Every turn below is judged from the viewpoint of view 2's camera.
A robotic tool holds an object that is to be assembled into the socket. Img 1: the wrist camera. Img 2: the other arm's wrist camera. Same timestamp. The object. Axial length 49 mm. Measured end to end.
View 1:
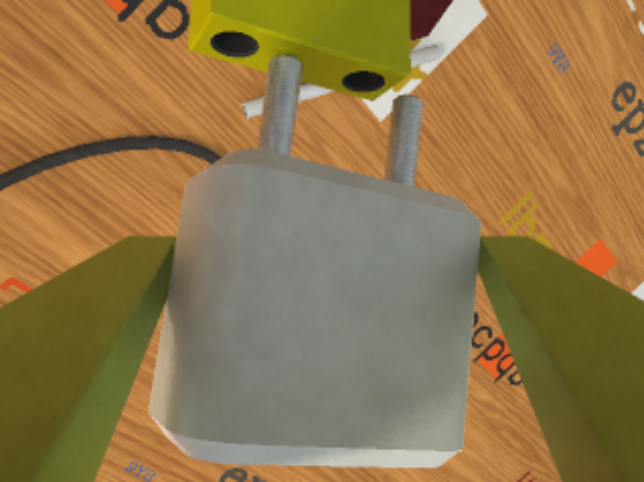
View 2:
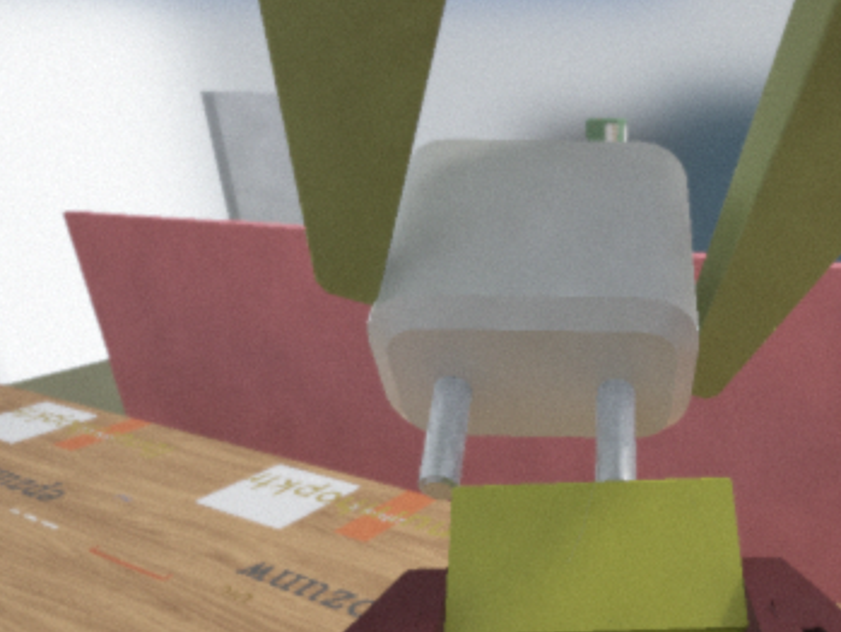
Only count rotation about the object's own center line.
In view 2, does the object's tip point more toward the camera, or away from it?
Toward
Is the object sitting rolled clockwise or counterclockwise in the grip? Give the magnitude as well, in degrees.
27 degrees counterclockwise
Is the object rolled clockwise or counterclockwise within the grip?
Counterclockwise
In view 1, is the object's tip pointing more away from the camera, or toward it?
Away
